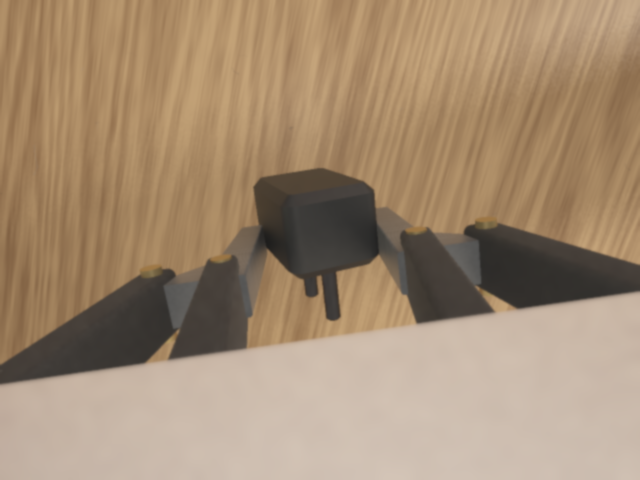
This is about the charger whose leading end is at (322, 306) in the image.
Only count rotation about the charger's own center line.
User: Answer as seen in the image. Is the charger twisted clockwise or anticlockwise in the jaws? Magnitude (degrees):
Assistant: Anticlockwise, 17°

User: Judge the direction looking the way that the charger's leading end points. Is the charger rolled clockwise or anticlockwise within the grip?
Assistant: Anticlockwise

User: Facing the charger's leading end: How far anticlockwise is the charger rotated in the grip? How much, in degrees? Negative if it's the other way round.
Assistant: -17
